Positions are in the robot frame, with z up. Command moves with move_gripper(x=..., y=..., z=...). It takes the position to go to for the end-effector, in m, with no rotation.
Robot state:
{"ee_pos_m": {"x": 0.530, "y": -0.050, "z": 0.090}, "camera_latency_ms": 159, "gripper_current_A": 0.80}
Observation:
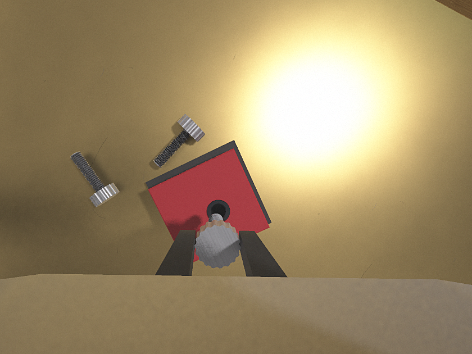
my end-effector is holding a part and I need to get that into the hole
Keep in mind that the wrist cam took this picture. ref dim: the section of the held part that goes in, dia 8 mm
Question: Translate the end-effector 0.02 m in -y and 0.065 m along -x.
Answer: move_gripper(x=0.465, y=-0.070, z=0.090)
